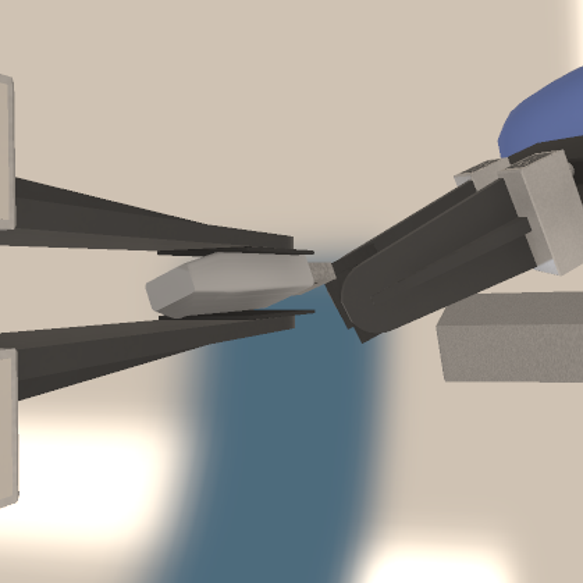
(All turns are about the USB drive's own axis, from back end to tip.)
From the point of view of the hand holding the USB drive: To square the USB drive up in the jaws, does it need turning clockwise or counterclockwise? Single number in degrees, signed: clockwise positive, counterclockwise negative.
20.2

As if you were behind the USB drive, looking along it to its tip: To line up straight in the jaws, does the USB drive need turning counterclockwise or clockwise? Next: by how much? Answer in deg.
20.2 degrees clockwise
